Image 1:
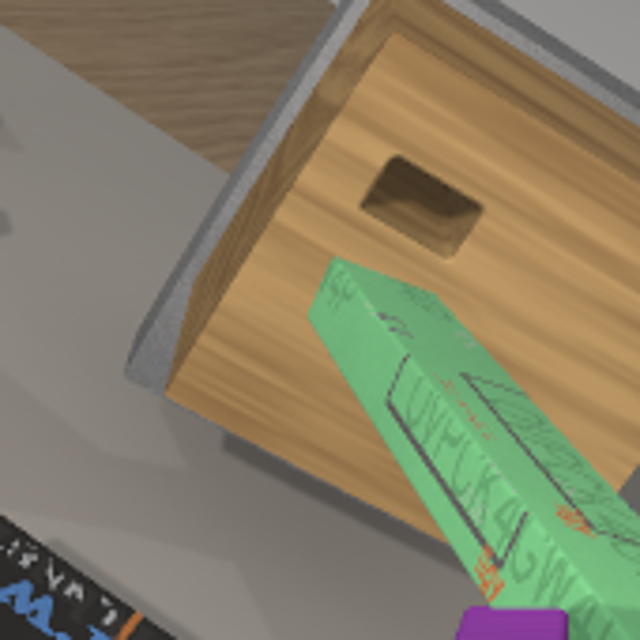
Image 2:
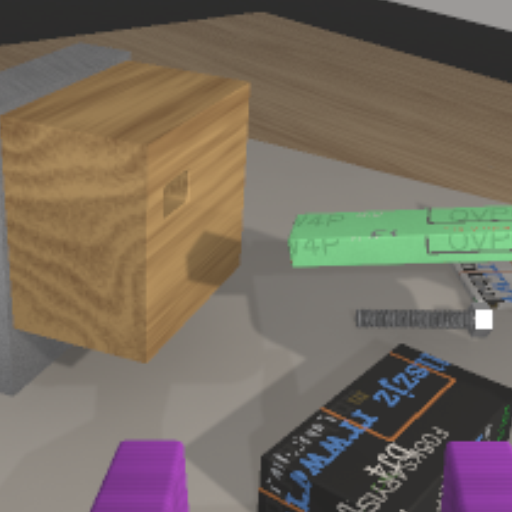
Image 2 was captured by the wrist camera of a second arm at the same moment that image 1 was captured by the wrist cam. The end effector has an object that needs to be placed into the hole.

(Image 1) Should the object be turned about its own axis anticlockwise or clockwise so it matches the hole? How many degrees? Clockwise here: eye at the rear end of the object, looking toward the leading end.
Clockwise, 7°
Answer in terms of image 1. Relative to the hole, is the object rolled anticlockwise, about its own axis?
Yes
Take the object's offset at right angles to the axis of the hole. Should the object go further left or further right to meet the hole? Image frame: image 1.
right
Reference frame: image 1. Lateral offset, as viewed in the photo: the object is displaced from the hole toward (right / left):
Left
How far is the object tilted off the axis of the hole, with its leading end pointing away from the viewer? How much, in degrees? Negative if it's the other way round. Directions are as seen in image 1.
5
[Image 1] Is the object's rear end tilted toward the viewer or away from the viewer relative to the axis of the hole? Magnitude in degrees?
Toward, 5°
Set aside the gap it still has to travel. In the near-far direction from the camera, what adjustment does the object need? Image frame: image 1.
Move it farther from the camera.
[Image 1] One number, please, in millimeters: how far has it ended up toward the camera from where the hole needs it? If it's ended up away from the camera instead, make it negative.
+1.6 mm
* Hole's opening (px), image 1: (422, 210)
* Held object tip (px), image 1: (371, 305)
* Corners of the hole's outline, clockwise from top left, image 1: (394, 154), (486, 210), (450, 263), (358, 210)
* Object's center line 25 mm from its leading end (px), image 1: (437, 391)
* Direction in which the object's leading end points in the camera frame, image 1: [-0.43, -0.31, 0.85]
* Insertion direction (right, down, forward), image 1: [-0.20, -0.40, 0.89]
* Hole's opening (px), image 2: (177, 194)
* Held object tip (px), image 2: (294, 240)
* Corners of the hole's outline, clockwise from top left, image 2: (164, 187), (189, 169), (188, 201), (163, 220)
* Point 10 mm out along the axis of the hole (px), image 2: (215, 202)
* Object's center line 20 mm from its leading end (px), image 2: (382, 237)
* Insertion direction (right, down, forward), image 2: [-0.94, -0.21, 0.26]
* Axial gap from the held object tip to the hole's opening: 32.1 mm
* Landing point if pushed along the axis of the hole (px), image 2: (165, 211)
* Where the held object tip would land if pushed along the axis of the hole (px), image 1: (372, 199)
